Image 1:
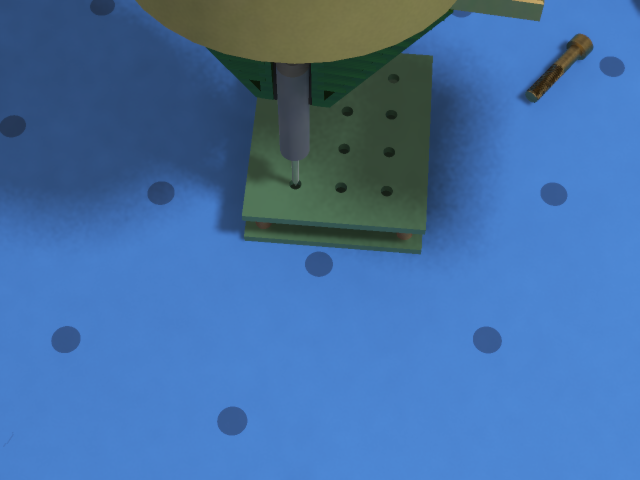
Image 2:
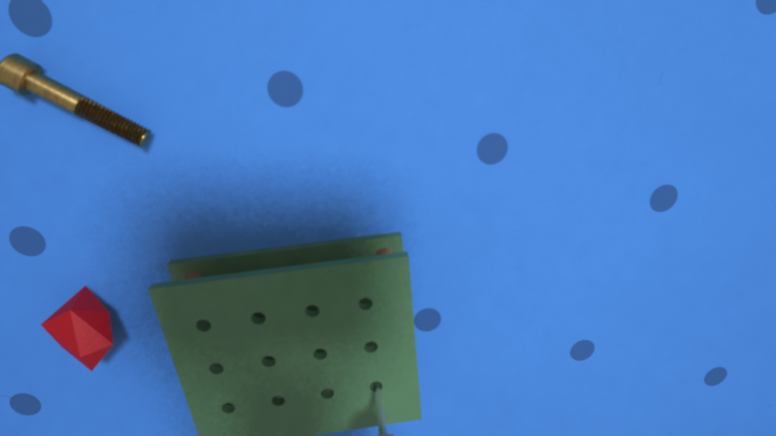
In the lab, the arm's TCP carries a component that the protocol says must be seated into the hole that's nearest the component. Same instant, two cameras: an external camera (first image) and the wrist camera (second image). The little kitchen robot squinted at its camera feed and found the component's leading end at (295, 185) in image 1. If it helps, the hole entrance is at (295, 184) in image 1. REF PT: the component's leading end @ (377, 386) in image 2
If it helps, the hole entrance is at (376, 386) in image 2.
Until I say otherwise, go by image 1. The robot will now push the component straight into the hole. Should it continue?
Yes. It's lined up and straight, so guide it straight in.
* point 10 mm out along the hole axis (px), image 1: (295, 166)
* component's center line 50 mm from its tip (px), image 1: (293, 87)
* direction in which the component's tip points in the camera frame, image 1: [-0.01, 0.46, 0.89]
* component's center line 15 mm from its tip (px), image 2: (382, 428)
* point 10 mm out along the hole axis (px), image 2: (379, 413)
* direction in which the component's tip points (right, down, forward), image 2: [-0.11, -0.39, 0.91]
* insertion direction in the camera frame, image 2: [-0.11, -0.38, 0.92]
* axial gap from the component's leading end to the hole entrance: 0.2 mm
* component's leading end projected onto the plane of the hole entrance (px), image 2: (377, 386)
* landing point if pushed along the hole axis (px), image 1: (295, 185)
